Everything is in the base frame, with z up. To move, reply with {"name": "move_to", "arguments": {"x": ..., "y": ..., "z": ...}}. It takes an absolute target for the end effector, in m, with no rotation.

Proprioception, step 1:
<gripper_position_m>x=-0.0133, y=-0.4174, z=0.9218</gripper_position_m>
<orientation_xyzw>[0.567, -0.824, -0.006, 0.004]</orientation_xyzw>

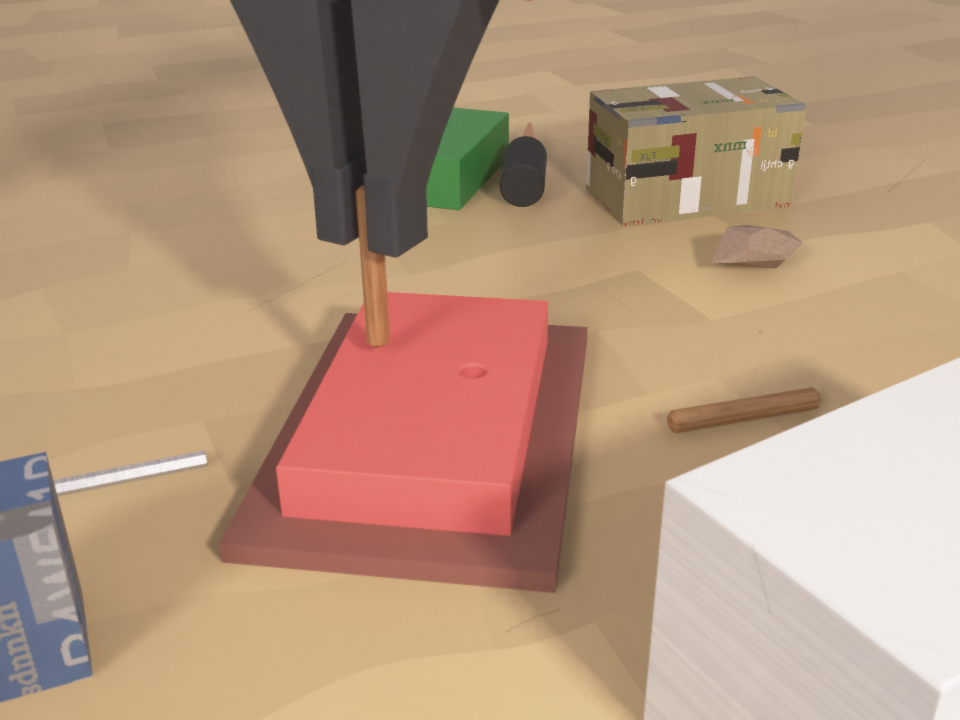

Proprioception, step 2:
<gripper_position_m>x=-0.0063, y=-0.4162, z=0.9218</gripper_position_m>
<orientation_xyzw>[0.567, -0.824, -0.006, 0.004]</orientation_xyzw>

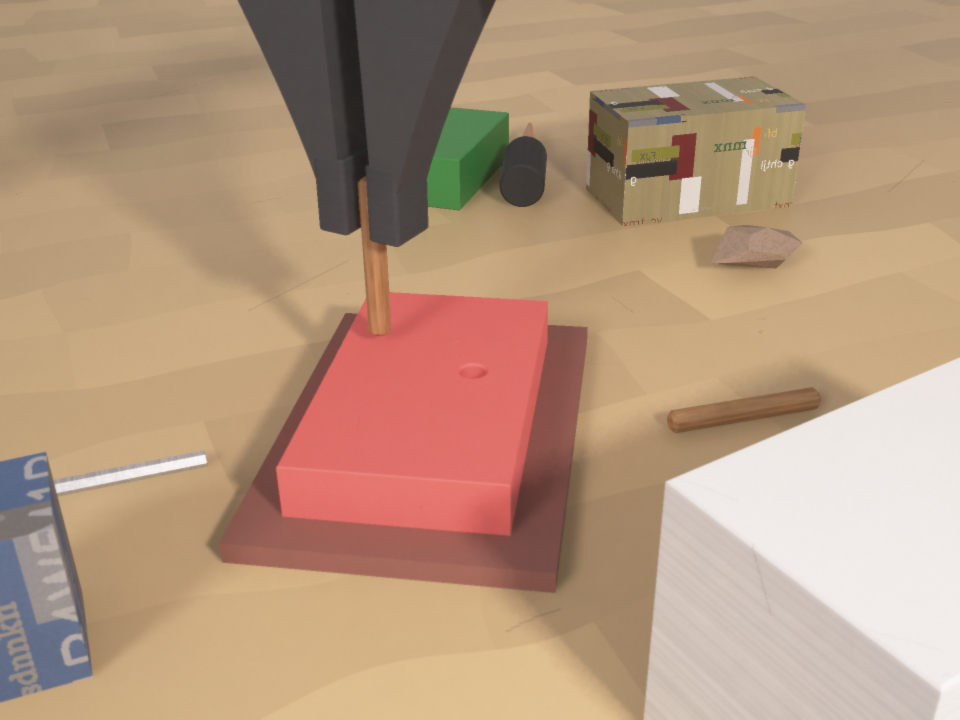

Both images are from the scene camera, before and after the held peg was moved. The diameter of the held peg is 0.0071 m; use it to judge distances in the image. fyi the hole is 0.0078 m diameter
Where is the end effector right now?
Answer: x=-0.0063, y=-0.4162, z=0.9218
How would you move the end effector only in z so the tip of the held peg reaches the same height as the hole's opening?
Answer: {"name": "move_to", "arguments": {"x": -0.0063, "y": -0.4162, "z": 0.9177}}
